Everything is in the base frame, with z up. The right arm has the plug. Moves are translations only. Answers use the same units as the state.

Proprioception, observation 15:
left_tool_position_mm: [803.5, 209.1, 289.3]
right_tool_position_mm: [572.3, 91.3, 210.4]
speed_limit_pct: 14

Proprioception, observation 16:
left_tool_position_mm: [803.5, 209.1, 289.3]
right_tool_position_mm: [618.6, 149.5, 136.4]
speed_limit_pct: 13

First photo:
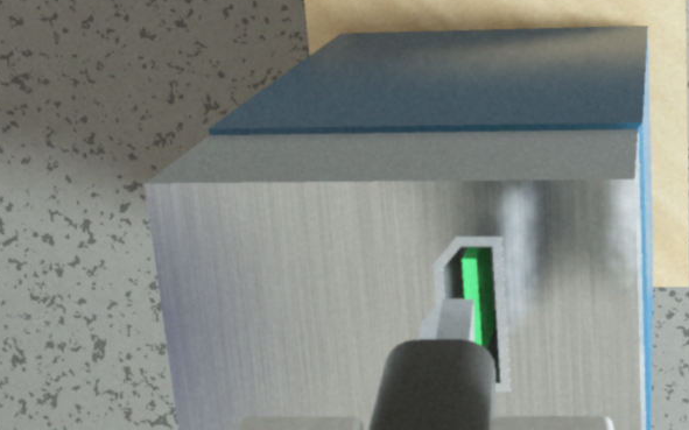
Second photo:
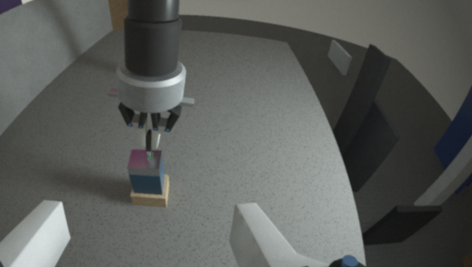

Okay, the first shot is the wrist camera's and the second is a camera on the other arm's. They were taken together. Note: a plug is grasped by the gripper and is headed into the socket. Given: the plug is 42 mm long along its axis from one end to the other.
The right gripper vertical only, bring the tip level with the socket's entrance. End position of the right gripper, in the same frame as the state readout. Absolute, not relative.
[618.6, 149.5, 125.4]
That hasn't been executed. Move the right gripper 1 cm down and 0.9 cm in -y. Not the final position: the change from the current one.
[0.0, -9.0, -10.0]
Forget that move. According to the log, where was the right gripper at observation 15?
[572.3, 91.3, 210.4]
